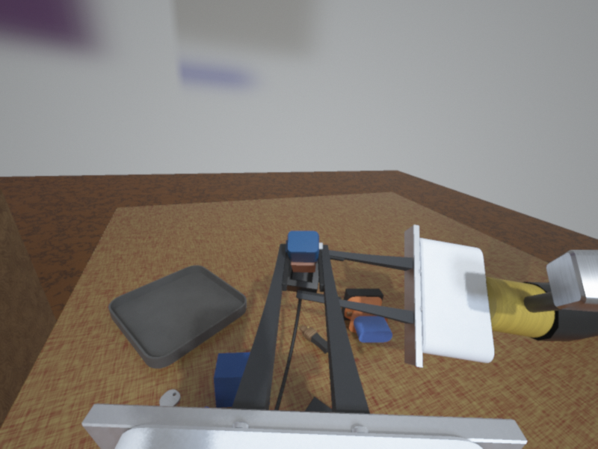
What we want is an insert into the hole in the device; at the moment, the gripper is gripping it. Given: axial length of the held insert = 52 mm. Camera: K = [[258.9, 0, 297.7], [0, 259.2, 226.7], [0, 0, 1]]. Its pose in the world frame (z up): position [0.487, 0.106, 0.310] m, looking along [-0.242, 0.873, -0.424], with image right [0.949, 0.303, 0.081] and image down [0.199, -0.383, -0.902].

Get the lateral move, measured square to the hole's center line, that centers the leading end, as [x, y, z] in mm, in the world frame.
[-1.6, -0.1, 0.2]
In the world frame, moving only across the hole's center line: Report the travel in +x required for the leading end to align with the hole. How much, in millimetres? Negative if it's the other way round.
-2
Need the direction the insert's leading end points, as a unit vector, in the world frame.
[-0.12, 0.70, -0.71]
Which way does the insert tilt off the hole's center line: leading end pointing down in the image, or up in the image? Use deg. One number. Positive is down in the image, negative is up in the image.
-1
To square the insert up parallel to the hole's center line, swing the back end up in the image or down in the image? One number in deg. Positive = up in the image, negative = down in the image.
1
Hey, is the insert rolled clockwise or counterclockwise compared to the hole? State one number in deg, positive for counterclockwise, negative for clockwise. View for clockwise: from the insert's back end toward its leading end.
7
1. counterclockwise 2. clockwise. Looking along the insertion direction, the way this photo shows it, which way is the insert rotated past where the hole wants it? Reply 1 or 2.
1
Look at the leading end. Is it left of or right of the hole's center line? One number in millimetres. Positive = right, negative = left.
2
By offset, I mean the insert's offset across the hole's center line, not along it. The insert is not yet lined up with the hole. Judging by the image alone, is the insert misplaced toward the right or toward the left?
Toward the right
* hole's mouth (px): [302, 269]
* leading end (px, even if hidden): [304, 261]
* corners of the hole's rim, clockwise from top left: [293, 257], [314, 260], [311, 281], [290, 278]
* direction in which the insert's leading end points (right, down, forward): [0.04, 0.35, 0.94]
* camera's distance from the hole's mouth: 22.3 cm
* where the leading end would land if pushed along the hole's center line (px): [304, 270]
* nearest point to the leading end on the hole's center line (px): [302, 261]
